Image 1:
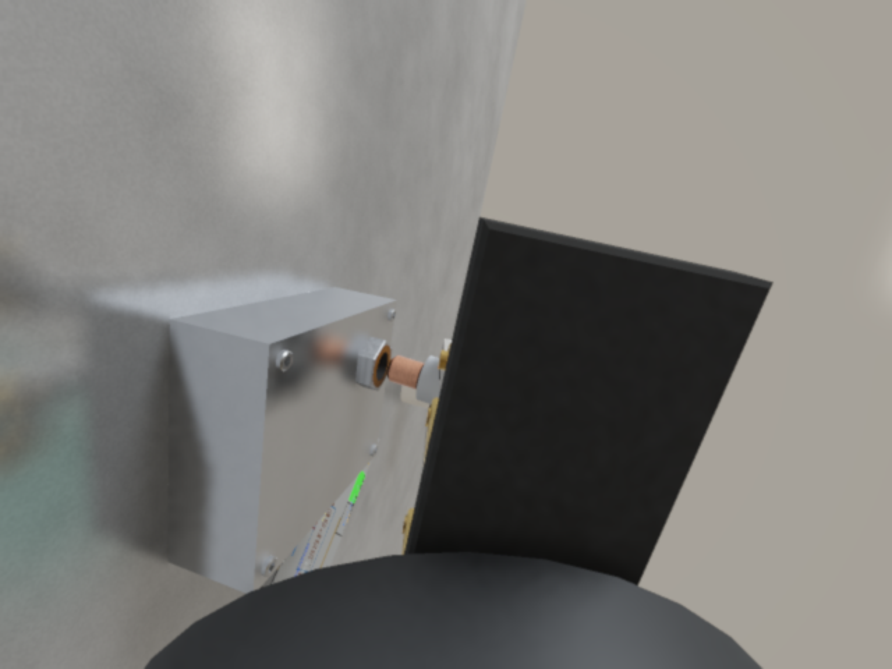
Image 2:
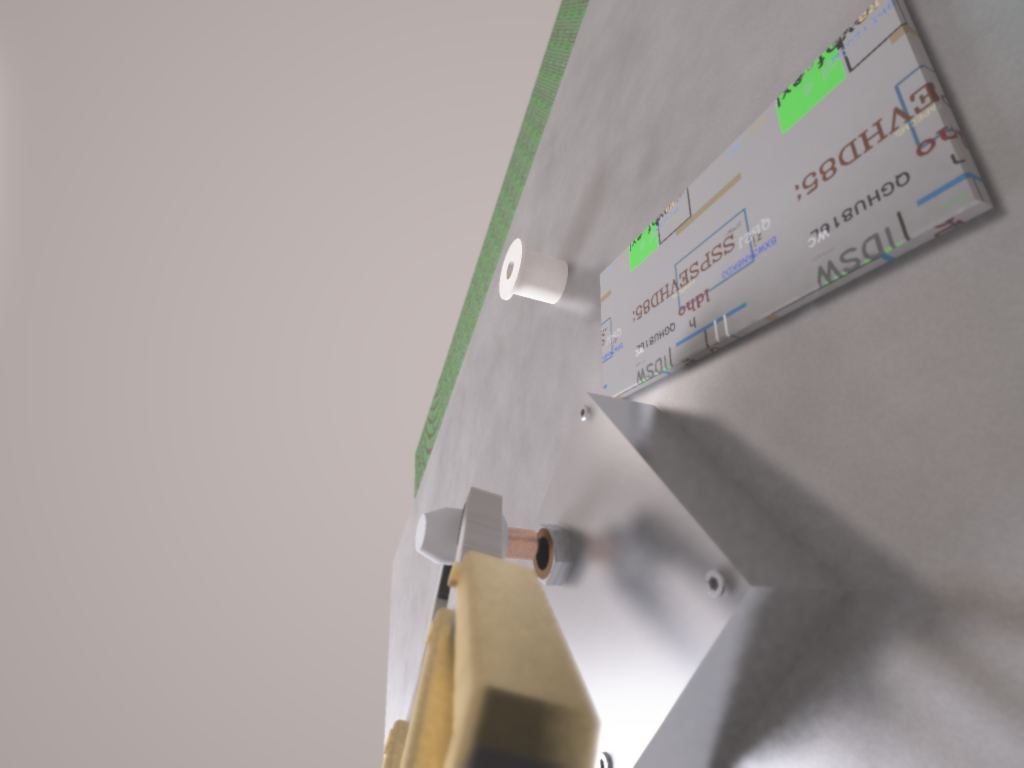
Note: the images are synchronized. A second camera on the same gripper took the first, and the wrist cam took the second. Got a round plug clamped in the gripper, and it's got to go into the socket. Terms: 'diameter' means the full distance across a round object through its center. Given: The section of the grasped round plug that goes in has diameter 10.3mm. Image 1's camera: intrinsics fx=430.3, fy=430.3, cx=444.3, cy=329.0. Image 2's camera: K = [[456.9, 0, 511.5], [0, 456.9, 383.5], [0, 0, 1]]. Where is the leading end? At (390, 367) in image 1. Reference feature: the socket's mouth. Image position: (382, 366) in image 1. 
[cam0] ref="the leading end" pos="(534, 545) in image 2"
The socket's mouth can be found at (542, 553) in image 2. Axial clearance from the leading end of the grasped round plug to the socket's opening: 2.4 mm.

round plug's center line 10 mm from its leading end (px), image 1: (414, 374)
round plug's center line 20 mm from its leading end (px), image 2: (480, 539)
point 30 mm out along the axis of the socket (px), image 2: (457, 548)
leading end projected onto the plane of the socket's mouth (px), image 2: (540, 545)
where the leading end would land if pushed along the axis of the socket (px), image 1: (384, 365)
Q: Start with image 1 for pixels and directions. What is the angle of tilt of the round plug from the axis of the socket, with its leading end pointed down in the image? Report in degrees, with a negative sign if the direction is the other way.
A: -4
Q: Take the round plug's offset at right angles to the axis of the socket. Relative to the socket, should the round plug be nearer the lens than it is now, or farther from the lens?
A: Nearer
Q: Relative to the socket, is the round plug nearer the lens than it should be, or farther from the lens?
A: Farther
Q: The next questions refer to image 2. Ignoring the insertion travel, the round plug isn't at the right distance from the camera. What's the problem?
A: It's too far from the camera.
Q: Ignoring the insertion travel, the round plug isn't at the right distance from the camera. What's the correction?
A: Bring it closer to the camera.
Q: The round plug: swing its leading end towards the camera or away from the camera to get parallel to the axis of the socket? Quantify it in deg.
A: 3 degrees towards
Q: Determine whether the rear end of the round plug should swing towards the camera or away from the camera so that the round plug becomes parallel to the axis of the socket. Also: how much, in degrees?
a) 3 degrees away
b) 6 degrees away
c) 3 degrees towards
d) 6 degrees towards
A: a
